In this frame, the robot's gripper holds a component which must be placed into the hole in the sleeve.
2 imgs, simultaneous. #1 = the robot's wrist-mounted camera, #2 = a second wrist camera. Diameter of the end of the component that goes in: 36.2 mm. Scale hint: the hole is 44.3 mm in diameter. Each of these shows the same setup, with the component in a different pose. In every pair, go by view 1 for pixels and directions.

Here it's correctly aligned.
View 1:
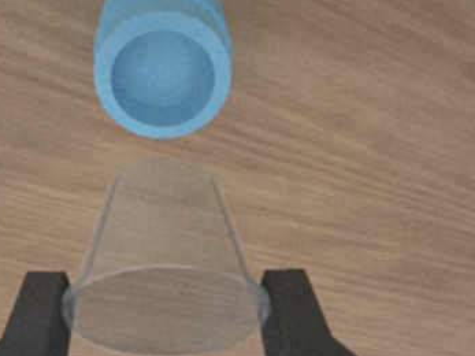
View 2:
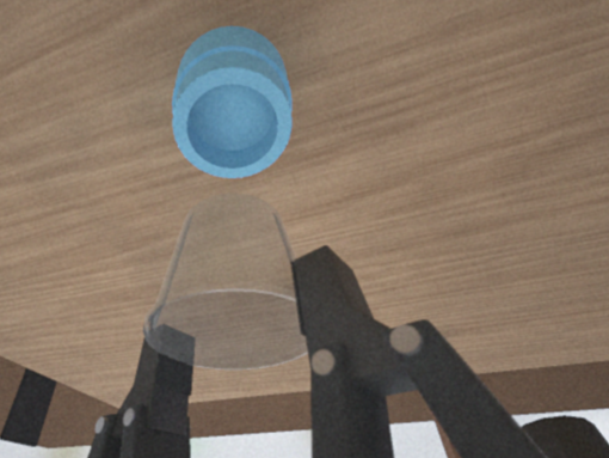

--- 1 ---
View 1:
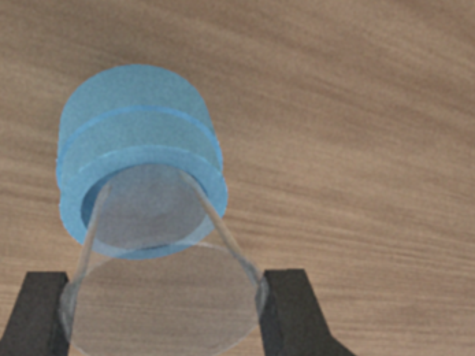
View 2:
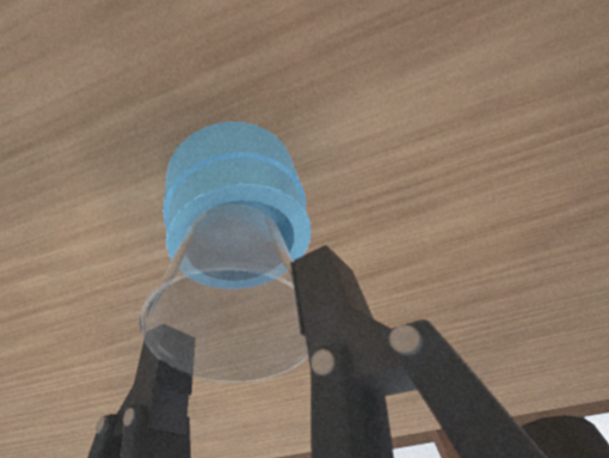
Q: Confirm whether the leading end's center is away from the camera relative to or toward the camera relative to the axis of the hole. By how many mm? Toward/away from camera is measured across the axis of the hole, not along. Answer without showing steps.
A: toward, 5.9 mm
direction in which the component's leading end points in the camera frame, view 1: [-0.11, -0.66, 0.74]

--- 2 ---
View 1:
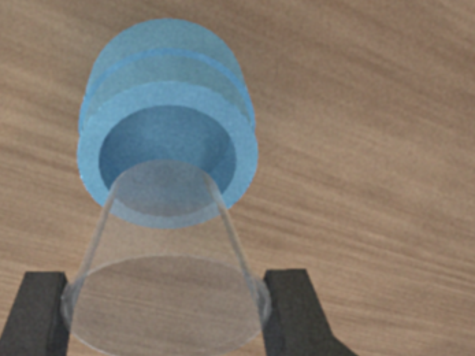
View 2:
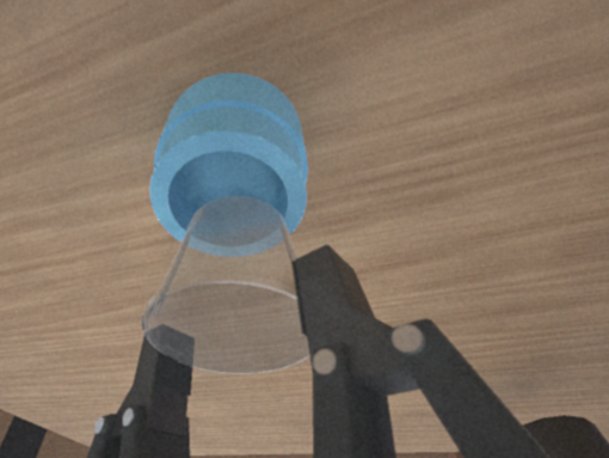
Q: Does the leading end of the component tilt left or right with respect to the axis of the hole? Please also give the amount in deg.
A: 0°
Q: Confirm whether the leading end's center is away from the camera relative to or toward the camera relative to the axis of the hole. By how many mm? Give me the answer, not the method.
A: away, 7.9 mm
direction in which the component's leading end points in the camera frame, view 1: [0.00, -0.73, 0.69]

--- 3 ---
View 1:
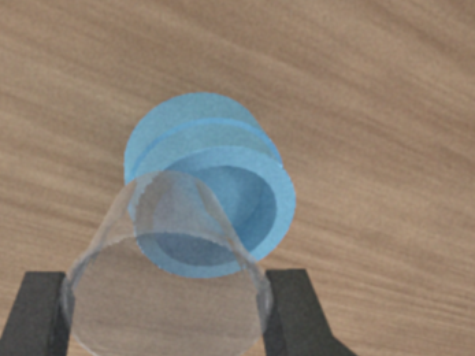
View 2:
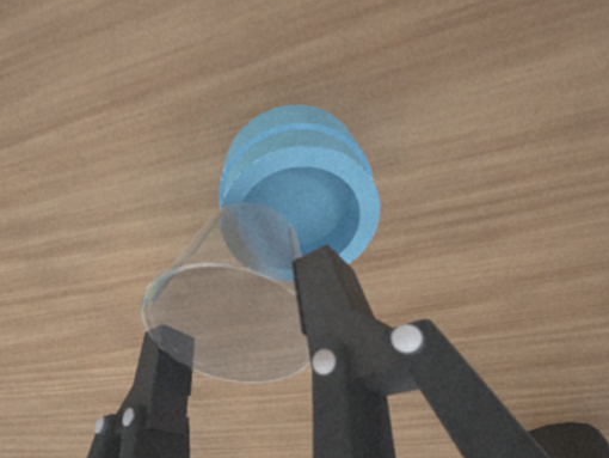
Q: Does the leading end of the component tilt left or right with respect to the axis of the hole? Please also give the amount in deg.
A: right, 6°
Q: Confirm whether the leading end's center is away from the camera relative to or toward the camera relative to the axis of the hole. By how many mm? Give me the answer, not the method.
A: toward, 9.9 mm
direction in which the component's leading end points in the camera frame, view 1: [0.02, -0.58, 0.81]

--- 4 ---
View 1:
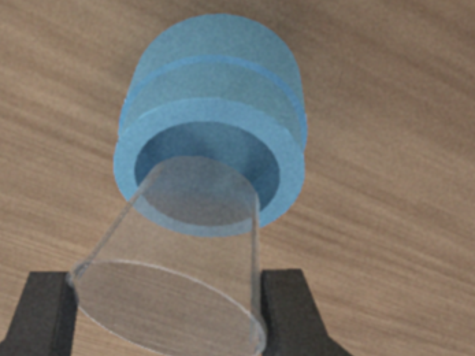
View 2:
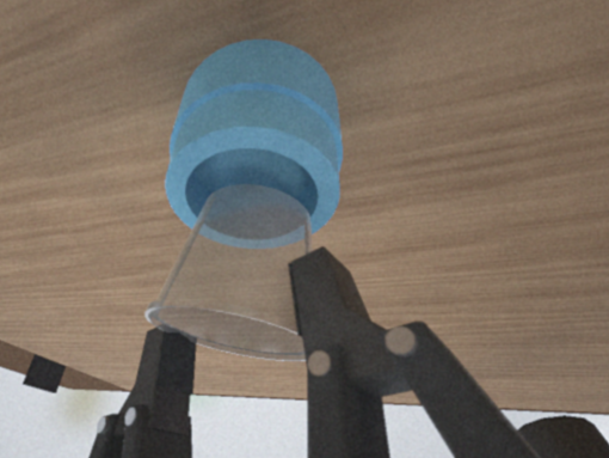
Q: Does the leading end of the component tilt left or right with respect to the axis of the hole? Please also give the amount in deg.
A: right, 9°
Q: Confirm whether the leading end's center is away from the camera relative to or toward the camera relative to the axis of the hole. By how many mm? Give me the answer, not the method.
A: away, 4.9 mm
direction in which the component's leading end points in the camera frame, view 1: [0.30, -0.76, 0.57]
